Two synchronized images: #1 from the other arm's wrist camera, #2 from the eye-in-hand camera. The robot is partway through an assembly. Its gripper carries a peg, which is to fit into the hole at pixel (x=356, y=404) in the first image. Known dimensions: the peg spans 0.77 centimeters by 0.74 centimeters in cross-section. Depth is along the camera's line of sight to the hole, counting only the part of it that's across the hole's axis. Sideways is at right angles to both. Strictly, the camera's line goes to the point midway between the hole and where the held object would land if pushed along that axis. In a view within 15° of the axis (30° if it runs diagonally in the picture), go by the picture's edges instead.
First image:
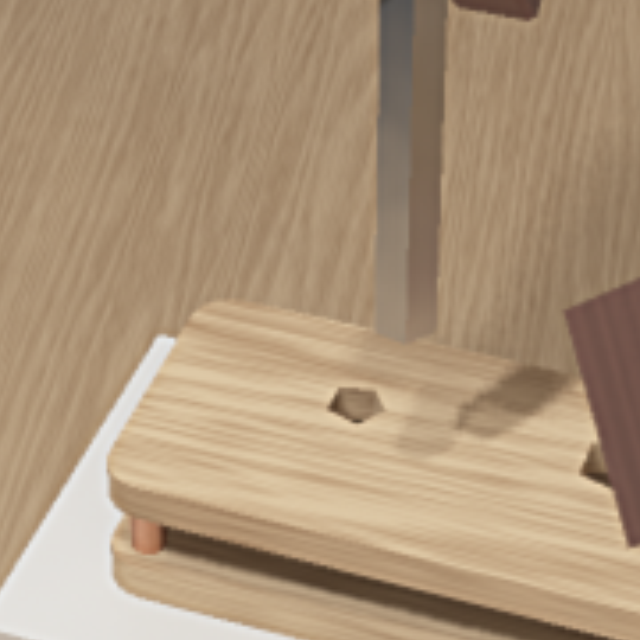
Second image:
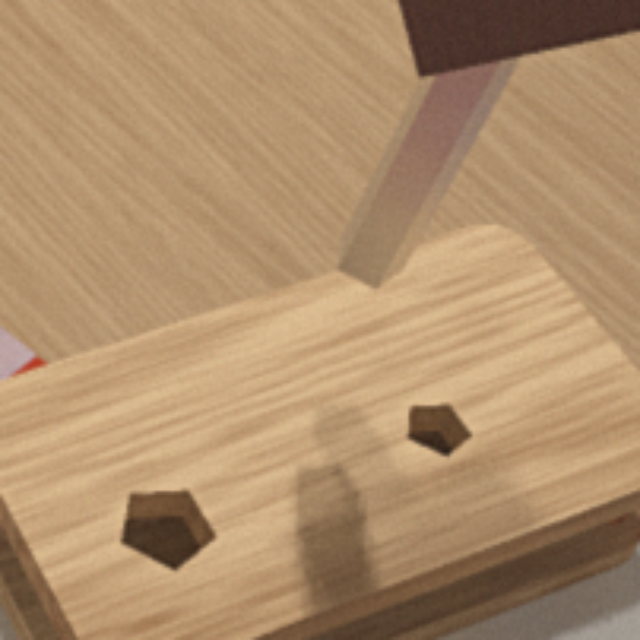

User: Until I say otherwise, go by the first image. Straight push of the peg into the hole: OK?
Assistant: No. Tilt the peg's top 2.2° right and 6.2° toward the camera, pivoting on its tip. Move the peg 0.6 cm left and 1.3 cm away from the camera. Then slide it straight in.
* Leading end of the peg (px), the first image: (405, 327)
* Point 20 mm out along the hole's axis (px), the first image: (362, 285)
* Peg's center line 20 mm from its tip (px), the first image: (408, 184)
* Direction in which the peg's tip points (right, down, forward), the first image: [0.05, 0.75, 0.65]
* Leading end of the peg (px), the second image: (367, 261)
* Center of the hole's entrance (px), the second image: (437, 428)
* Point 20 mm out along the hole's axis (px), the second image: (480, 324)
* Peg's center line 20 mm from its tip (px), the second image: (428, 146)
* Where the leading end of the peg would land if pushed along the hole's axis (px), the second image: (327, 385)
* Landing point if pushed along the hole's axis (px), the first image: (395, 467)
